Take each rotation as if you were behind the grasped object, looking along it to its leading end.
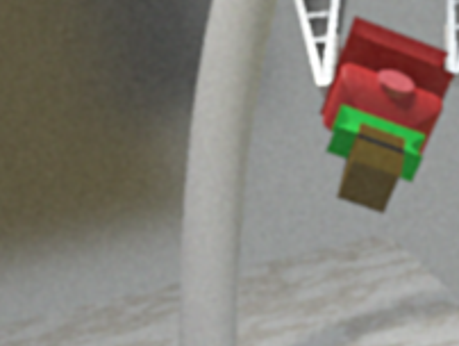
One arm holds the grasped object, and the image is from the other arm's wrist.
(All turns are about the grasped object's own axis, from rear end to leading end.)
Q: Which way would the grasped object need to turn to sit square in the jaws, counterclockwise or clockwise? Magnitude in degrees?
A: 28° clockwise
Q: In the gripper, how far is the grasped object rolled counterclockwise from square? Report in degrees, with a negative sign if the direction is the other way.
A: 28
